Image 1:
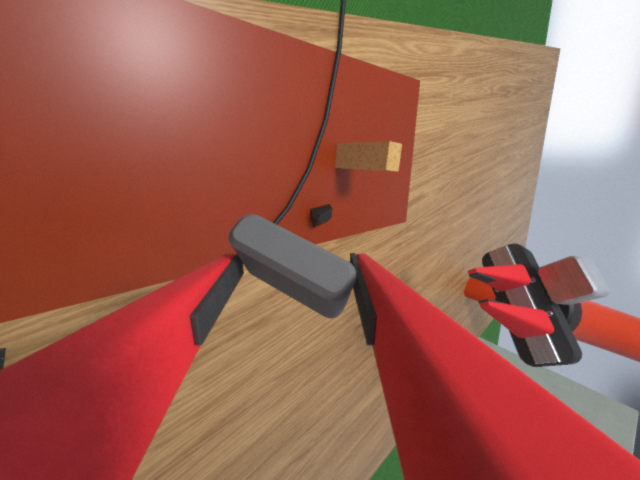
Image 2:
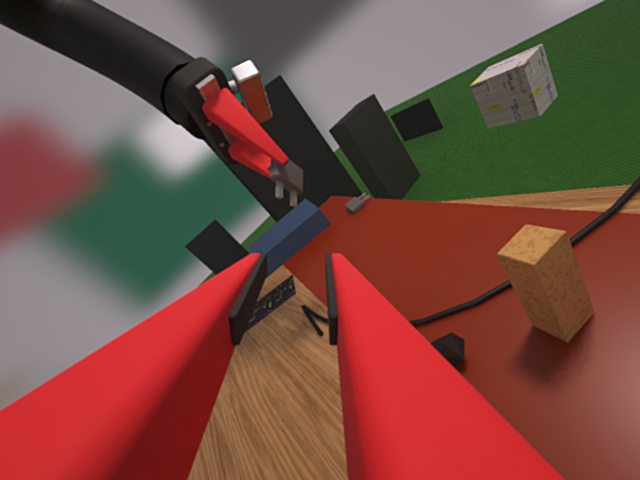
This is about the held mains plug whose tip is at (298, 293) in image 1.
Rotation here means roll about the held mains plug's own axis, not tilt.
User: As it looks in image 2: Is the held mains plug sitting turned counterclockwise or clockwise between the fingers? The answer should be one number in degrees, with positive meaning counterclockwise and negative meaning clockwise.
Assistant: 29.5
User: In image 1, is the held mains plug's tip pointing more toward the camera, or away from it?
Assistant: away
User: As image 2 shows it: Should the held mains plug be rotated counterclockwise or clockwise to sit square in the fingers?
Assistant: clockwise
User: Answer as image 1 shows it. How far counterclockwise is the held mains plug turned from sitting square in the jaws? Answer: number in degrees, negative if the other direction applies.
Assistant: -29.5
